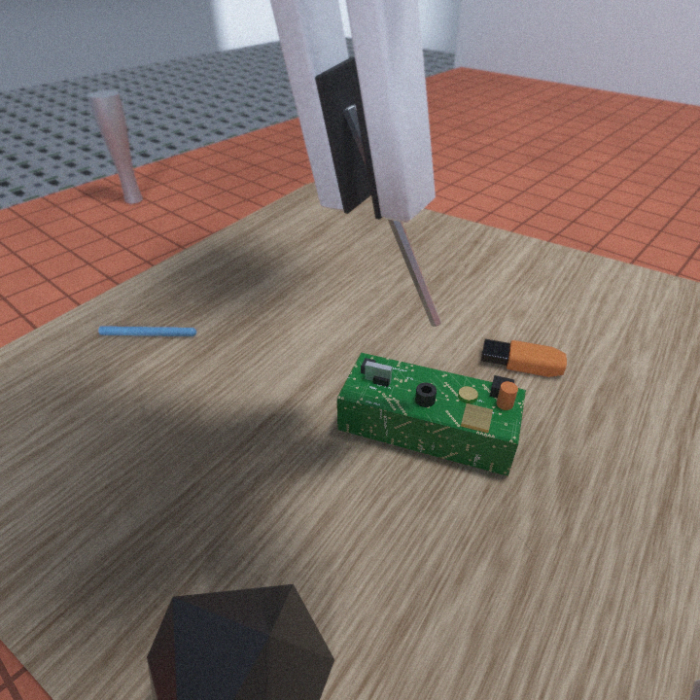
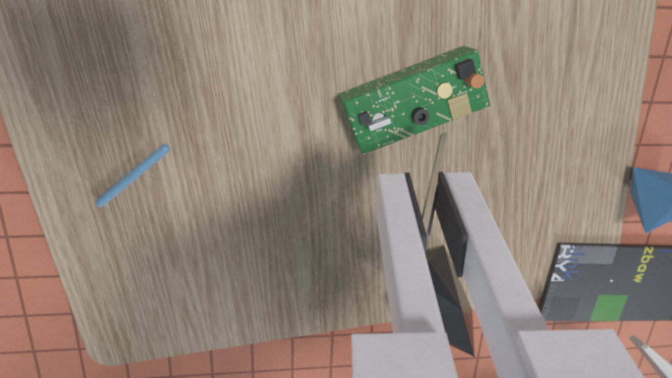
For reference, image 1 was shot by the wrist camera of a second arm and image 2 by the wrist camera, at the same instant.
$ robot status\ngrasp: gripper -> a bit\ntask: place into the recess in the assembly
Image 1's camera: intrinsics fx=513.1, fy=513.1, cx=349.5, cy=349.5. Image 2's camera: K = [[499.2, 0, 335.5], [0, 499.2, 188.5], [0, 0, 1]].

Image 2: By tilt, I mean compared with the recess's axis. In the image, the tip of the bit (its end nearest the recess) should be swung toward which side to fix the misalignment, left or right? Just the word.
left
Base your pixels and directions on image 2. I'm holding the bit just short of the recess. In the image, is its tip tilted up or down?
Up
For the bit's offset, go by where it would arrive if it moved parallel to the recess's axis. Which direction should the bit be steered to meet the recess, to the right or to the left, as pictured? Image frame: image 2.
It should be steered to the left.
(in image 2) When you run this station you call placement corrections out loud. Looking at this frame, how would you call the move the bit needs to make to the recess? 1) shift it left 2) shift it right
1
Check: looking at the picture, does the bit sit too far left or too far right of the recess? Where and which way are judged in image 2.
Too far right
